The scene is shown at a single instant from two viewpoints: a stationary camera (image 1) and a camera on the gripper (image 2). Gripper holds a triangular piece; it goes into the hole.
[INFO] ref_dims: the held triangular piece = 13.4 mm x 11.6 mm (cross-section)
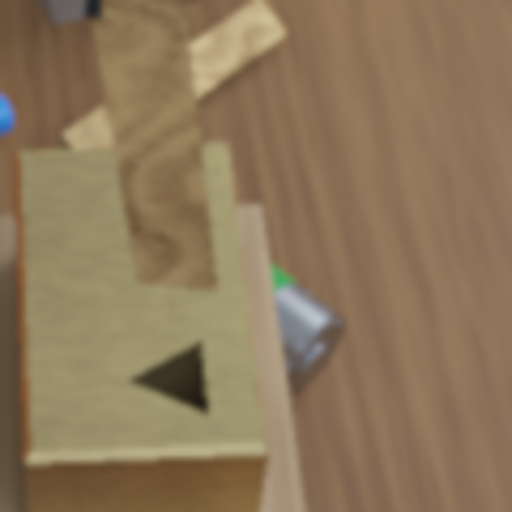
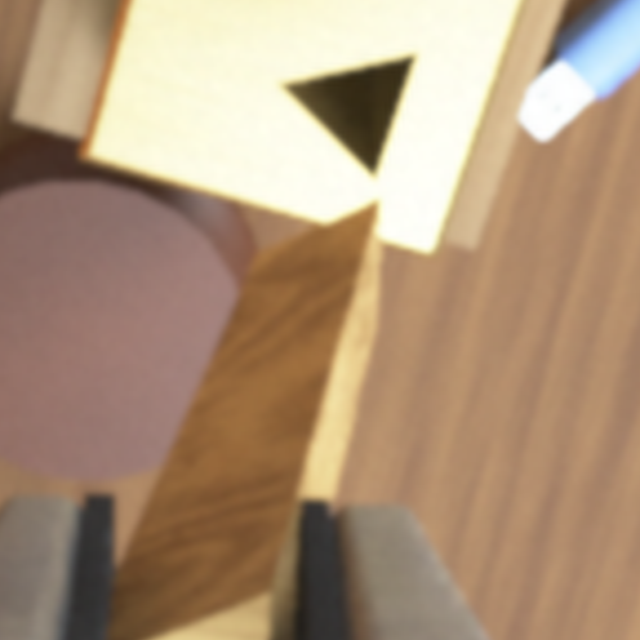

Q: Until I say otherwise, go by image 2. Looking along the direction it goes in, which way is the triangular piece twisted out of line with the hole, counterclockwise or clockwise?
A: It's twisted 14.3° counterclockwise out of line.

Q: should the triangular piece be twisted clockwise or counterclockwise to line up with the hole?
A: clockwise
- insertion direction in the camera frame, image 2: [0.04, -0.37, 0.93]
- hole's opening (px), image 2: (357, 106)
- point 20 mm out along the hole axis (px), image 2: (359, 170)
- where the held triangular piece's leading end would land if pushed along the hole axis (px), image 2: (337, 130)
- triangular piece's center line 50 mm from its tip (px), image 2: (266, 481)

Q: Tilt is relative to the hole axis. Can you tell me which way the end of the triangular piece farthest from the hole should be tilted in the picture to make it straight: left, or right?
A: Right

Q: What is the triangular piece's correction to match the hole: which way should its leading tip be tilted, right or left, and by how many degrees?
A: Left, 5.9 degrees

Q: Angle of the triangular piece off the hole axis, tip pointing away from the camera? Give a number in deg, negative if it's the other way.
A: 4.4
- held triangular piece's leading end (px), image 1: (181, 269)
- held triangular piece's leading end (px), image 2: (338, 259)
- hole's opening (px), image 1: (179, 378)

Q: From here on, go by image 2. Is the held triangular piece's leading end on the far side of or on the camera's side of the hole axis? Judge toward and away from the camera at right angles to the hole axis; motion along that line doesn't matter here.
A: far side

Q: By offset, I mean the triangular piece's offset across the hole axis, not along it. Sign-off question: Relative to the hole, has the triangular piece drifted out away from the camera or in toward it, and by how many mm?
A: Out away from the camera, 3 mm
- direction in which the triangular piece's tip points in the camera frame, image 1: [0.16, 0.65, 0.75]
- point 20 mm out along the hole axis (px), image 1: (184, 313)
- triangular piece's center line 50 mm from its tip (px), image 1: (151, 48)
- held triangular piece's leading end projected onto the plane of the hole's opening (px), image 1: (173, 394)
